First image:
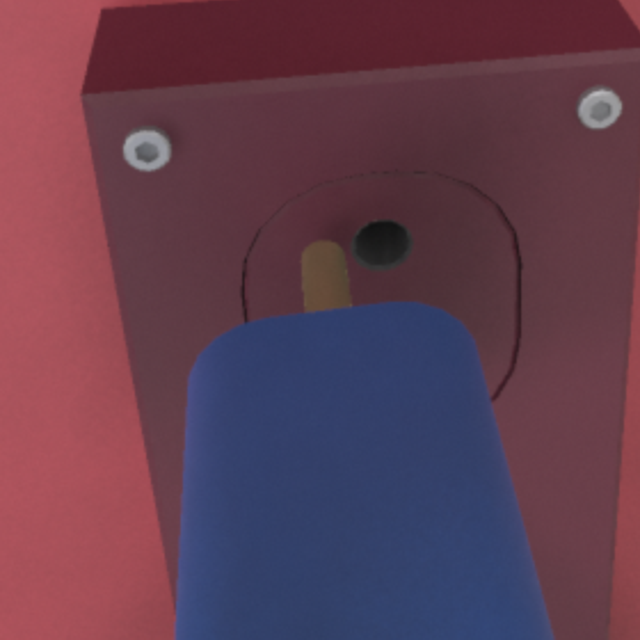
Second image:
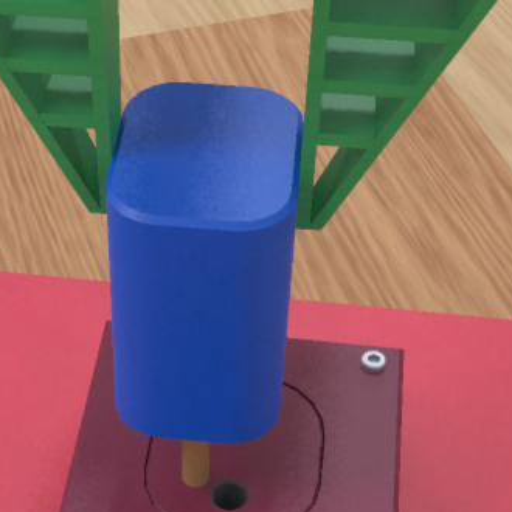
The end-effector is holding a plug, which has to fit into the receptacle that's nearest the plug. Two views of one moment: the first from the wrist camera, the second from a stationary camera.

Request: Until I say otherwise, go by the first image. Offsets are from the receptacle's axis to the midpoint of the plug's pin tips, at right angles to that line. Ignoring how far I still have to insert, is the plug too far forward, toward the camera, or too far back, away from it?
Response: It's too far forward.
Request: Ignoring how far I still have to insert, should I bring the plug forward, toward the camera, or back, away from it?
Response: I should bring it back.
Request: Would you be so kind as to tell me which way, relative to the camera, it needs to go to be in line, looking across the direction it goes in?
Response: Away from the camera
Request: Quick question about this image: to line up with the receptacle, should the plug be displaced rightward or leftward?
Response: It should be displaced rightward.
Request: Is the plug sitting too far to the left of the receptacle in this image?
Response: Yes
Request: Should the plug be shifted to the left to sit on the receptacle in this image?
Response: No
